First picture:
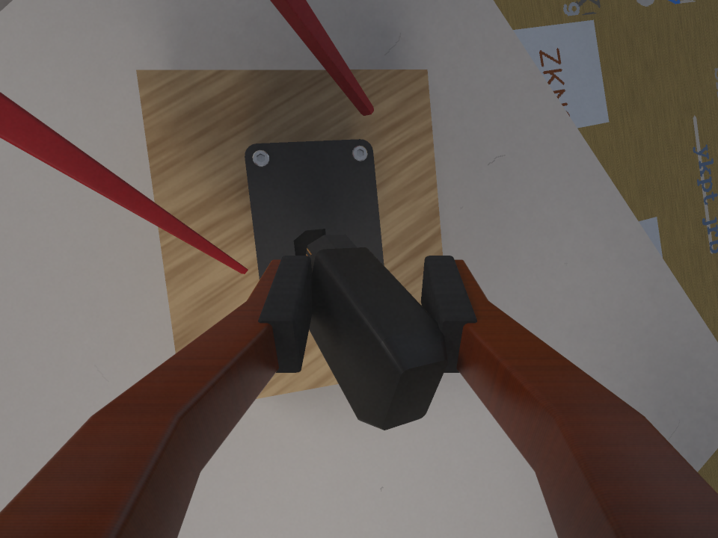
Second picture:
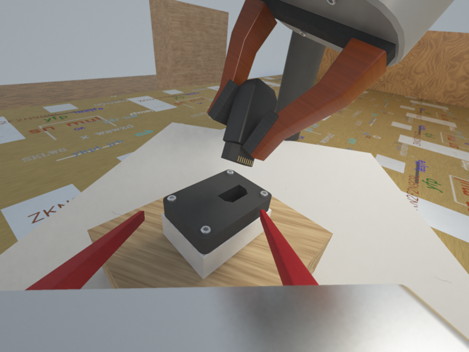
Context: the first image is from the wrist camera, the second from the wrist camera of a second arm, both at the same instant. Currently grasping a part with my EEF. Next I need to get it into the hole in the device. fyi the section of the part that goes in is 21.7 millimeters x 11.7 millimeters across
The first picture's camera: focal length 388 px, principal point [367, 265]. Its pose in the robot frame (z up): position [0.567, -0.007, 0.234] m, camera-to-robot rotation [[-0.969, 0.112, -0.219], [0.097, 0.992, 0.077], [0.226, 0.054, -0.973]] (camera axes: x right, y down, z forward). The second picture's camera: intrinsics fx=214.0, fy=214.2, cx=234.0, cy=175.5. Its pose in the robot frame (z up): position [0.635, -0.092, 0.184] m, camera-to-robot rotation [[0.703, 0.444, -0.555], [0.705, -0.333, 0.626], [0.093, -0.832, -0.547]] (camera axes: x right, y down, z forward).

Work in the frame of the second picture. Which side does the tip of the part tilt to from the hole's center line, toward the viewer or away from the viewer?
Toward
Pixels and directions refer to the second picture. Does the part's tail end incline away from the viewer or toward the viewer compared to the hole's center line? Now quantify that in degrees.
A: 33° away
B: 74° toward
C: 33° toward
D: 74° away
A
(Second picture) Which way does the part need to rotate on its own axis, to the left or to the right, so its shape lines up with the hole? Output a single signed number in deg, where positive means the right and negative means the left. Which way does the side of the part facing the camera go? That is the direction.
8
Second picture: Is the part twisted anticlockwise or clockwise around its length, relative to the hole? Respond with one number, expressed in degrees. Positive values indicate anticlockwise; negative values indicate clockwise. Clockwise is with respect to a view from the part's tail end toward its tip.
-8
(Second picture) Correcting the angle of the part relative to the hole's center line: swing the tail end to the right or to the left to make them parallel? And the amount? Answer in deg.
Left, 9°
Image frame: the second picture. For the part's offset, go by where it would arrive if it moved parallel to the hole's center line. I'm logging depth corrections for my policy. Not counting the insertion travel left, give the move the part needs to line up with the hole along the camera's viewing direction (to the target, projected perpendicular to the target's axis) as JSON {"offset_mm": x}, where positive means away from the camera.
{"offset_mm": -1}
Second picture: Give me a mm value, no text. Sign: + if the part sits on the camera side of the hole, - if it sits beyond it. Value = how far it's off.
-1
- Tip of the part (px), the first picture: [321, 265]
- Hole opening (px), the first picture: [312, 259]
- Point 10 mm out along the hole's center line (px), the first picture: [314, 260]
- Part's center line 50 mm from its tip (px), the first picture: [407, 386]
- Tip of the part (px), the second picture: [238, 163]
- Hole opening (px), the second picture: [234, 193]
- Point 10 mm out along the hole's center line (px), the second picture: [235, 182]
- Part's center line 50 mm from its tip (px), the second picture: [259, 90]
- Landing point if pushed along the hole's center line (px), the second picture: [234, 192]
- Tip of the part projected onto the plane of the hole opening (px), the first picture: [314, 261]
